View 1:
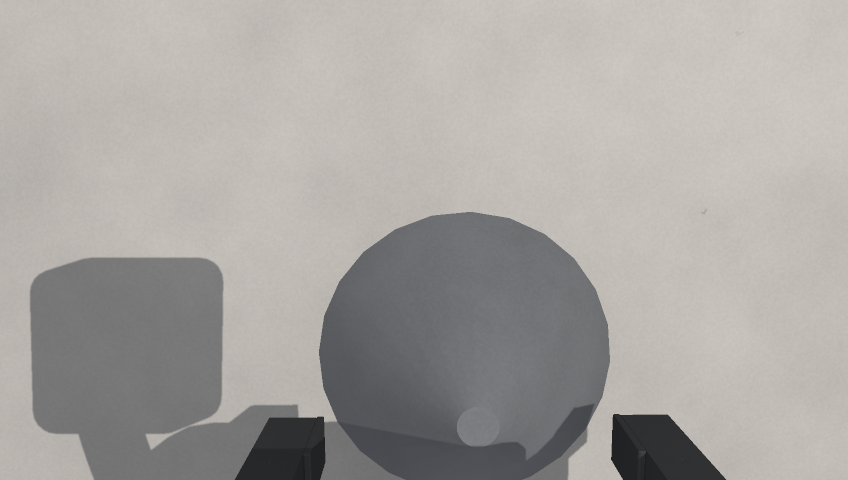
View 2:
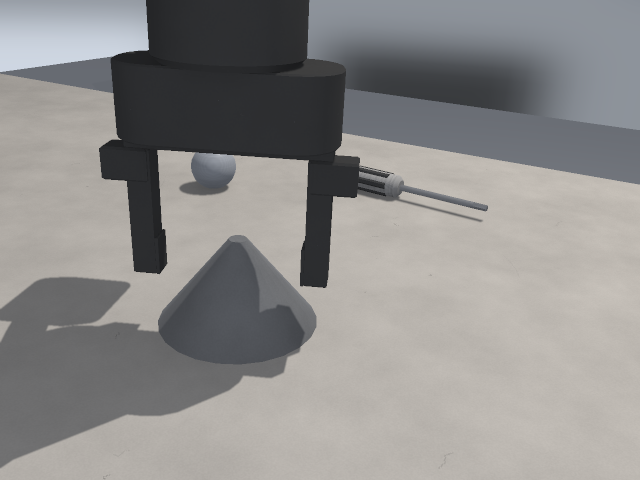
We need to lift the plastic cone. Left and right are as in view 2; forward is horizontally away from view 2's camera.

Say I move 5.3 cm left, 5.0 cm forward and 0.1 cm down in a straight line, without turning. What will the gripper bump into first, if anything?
The plastic cone
